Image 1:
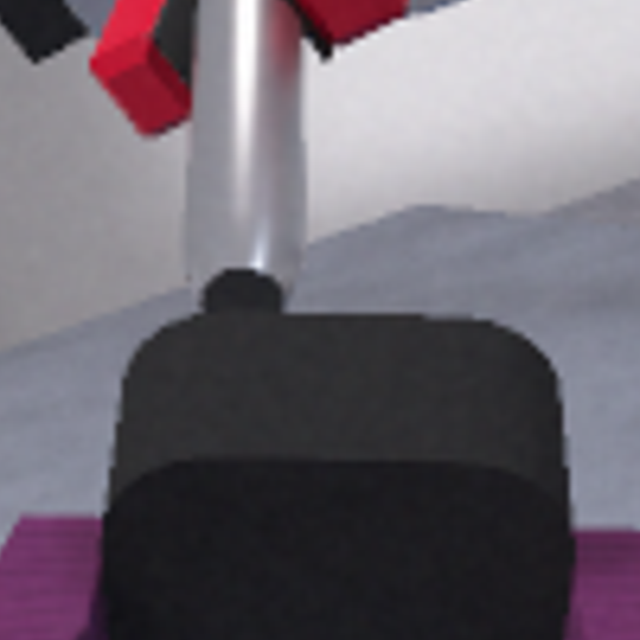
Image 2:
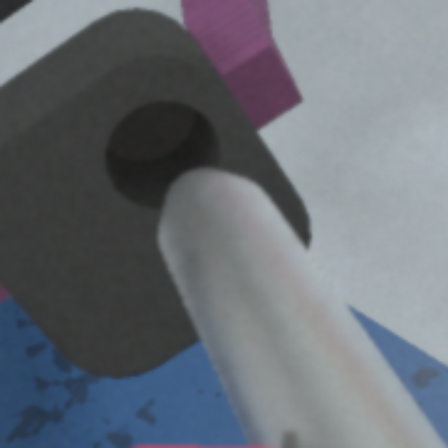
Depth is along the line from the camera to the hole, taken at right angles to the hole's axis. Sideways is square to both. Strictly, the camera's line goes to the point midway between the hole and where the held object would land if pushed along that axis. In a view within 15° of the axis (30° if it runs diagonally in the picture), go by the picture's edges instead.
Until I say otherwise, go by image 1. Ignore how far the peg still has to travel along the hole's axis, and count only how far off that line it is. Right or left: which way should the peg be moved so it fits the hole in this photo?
right

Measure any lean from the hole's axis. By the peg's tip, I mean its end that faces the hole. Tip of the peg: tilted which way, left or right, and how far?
2° to the right
